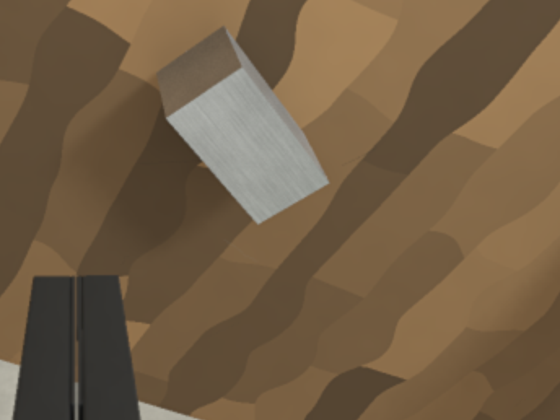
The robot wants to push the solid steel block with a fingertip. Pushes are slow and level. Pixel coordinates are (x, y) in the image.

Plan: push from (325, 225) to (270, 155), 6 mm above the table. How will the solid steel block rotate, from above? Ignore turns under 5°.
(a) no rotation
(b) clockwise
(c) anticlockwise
a

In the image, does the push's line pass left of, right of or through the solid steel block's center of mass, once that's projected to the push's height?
Through it

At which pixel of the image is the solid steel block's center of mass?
(241, 126)

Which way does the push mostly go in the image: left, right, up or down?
up
